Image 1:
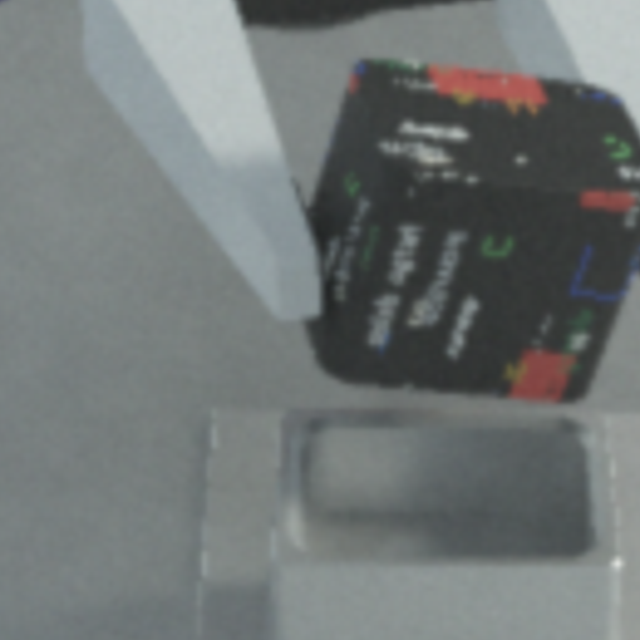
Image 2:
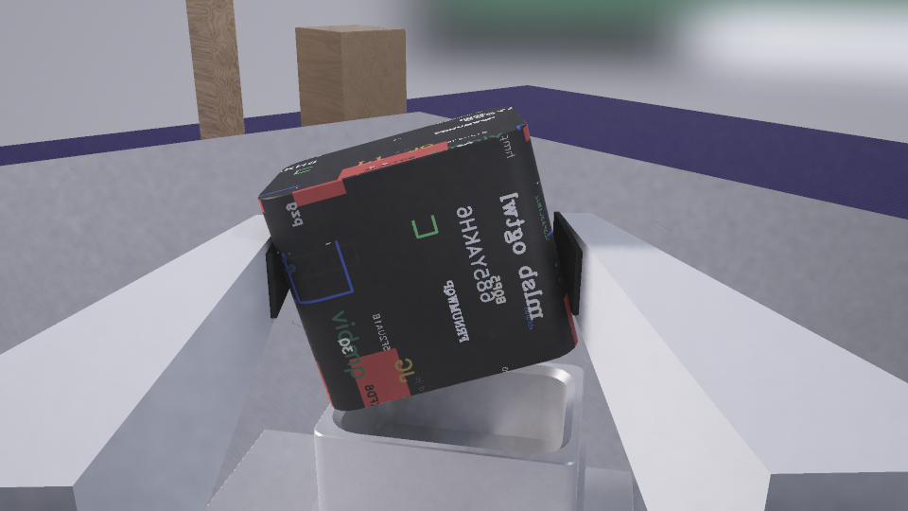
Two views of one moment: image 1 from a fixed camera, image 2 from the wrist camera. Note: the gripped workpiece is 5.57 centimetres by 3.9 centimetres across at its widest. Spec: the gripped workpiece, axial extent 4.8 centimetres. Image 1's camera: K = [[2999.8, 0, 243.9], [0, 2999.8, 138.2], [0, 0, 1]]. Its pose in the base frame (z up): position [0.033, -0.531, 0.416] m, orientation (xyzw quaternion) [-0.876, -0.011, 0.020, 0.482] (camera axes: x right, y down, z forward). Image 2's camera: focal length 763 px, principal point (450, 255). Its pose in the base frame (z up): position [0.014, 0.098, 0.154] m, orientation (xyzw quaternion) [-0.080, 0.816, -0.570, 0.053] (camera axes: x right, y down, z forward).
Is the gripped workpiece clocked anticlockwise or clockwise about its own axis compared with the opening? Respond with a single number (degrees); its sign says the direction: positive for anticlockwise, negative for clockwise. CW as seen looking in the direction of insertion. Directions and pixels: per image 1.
+13.0
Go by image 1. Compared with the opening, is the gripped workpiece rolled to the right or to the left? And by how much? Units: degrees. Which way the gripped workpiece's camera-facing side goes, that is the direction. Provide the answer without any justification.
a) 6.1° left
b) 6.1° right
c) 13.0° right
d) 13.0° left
c
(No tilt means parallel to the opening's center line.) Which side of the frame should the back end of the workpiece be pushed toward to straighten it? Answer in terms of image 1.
Left
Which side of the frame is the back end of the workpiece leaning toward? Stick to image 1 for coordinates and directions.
Right
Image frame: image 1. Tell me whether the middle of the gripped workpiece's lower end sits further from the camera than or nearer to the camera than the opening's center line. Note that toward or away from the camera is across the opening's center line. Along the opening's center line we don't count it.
further
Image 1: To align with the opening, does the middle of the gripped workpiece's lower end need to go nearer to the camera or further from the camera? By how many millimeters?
nearer, 17 mm
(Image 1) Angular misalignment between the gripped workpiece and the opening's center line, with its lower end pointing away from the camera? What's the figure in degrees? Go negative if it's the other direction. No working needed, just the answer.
-1.4
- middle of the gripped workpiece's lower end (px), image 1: (437, 332)
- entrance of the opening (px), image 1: (445, 484)
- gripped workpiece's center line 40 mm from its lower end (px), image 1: (496, 163)
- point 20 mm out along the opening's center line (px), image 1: (446, 401)
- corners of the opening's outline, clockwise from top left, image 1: (301, 420), (586, 421), (598, 552), (296, 550)
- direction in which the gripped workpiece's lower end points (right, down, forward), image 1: [-0.24, 0.82, 0.51]
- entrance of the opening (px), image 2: (458, 396)
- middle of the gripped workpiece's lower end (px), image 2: (451, 346)
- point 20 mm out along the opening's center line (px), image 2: (459, 328)
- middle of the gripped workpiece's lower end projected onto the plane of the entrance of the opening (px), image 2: (451, 433)
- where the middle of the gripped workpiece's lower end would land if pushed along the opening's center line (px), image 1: (436, 429)
